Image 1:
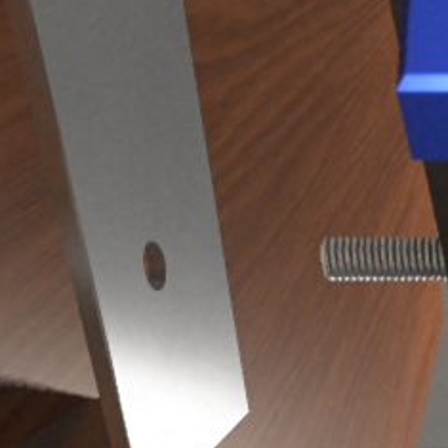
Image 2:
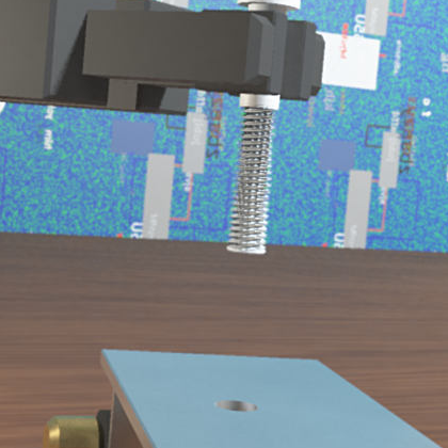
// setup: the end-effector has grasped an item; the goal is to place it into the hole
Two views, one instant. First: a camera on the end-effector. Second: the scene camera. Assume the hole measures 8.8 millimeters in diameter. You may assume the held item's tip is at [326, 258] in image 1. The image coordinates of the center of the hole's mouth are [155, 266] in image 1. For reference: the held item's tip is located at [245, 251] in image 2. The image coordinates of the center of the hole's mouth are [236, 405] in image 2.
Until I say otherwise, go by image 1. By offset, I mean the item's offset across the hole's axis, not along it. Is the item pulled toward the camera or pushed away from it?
pulled
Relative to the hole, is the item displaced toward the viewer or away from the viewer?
Toward the viewer
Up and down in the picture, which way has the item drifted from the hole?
Up
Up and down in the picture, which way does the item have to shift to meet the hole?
Down
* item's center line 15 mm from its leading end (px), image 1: [409, 258]
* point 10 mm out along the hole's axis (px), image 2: [240, 357]
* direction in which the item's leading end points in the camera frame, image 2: [-0.09, 0.99, 0.05]
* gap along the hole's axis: 31.5 mm
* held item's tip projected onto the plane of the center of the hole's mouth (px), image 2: [231, 403]
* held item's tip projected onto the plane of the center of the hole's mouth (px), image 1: [152, 258]
